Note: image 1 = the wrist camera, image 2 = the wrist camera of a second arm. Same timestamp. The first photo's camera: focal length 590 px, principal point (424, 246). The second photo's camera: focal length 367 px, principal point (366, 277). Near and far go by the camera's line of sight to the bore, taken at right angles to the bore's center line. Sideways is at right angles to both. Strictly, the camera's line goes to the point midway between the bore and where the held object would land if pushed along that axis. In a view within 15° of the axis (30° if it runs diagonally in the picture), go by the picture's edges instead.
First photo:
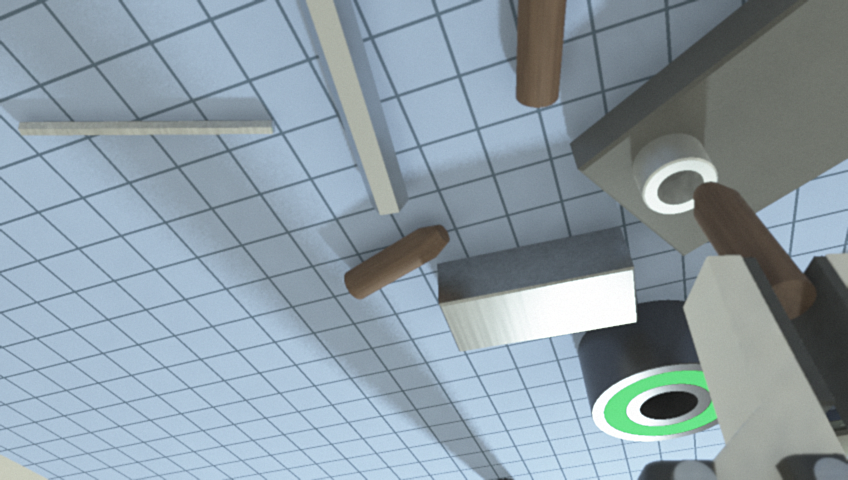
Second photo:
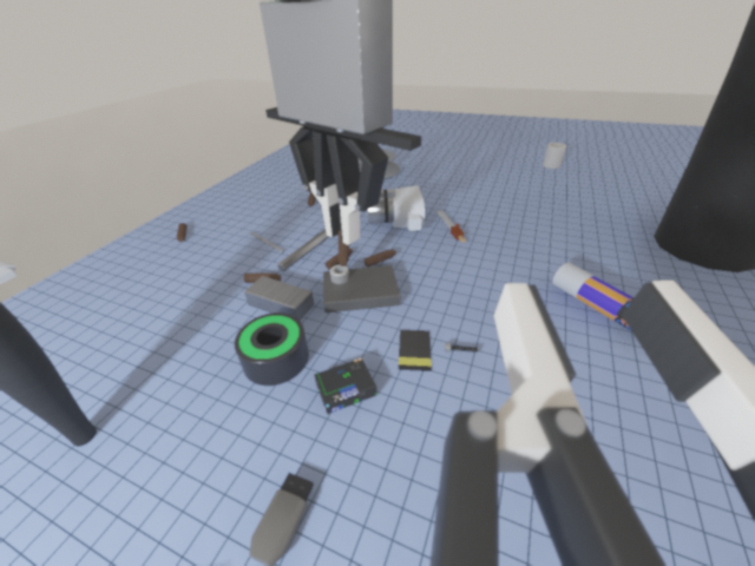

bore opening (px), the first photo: (680, 188)
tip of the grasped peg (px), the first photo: (706, 192)
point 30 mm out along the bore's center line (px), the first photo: (736, 302)
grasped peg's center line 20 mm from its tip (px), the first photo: (752, 256)
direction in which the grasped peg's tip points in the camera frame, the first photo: [0.00, -0.61, 0.79]
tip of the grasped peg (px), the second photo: (343, 265)
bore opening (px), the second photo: (339, 270)
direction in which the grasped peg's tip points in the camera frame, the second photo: [-0.05, 0.85, 0.52]
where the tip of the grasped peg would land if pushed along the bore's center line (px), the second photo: (343, 269)
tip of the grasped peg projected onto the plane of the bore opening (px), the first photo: (698, 177)

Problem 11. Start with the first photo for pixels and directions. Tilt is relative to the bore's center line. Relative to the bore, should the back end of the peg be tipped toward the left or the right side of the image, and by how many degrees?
Toward the left side, 4.4 degrees

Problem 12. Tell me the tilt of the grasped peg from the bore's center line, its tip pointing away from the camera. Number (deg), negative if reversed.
+6.4

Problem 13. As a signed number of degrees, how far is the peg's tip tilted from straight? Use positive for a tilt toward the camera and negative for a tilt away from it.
-6.4°

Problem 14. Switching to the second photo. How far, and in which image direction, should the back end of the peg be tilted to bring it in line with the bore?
5.8° to the left

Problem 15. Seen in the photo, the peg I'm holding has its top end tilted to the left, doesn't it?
No

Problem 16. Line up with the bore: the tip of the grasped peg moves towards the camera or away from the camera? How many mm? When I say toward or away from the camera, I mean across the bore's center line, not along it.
0.5 mm away
